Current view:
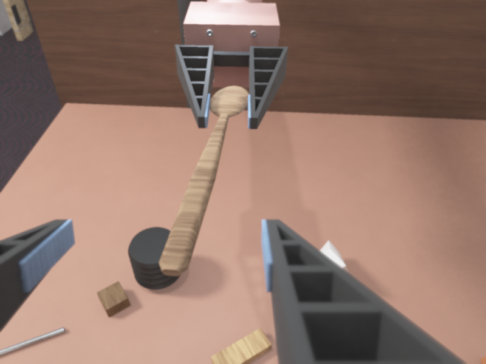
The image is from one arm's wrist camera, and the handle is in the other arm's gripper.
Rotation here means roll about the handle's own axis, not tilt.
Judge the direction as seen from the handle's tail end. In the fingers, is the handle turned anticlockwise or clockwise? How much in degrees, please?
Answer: Clockwise, 5°
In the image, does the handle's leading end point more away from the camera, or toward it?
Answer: Toward
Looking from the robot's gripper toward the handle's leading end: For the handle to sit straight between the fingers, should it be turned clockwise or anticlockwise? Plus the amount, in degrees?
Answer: Anticlockwise, 5°
